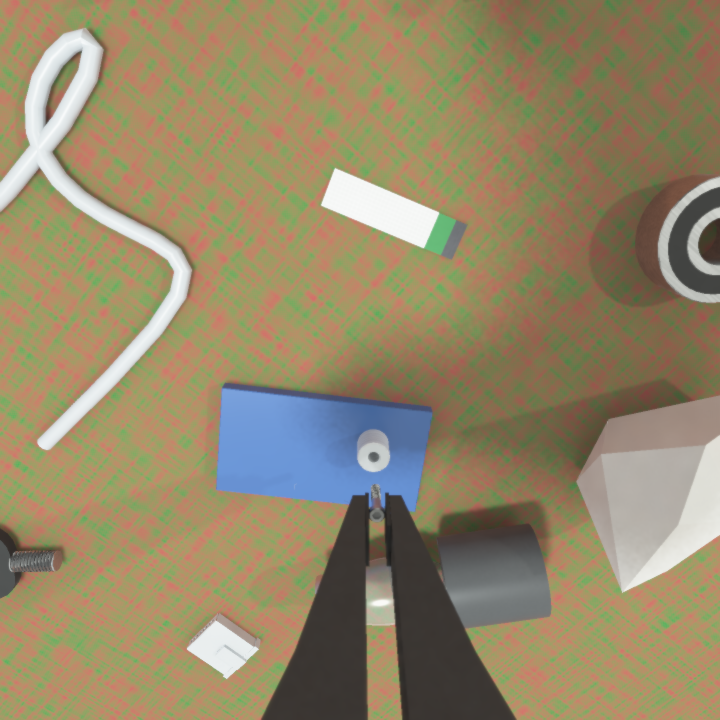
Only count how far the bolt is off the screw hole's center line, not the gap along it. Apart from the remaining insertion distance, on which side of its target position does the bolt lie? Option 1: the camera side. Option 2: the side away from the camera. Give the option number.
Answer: 2
